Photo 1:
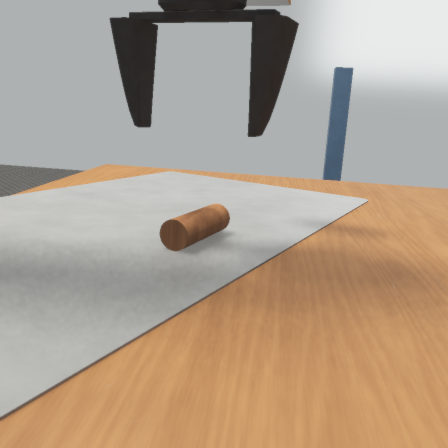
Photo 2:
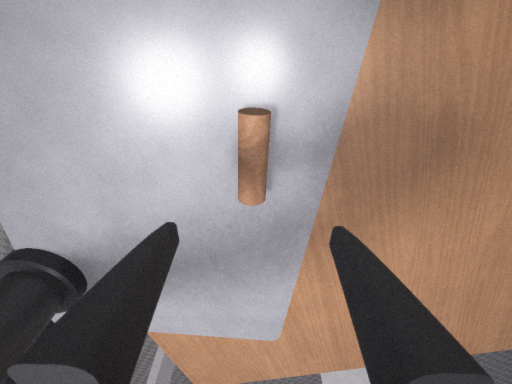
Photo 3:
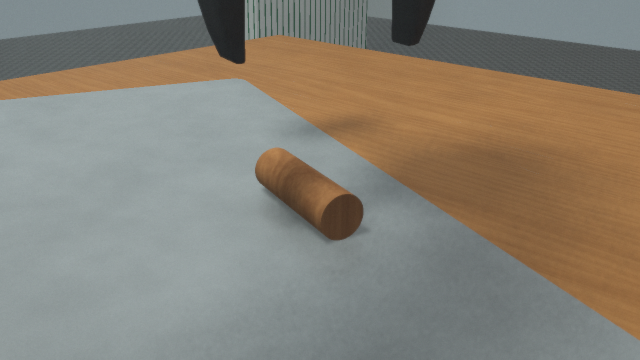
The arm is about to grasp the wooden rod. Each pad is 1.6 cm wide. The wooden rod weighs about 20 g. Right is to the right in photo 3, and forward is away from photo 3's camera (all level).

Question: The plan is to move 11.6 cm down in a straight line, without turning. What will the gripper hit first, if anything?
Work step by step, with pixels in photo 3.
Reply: Path of the gripper's tip: (325, 51) to (322, 268)
Height above the table: 8.7 cm to -2.9 cm
After 8.8 cm, a finger hits the table at (399, 207).
Answer: The table
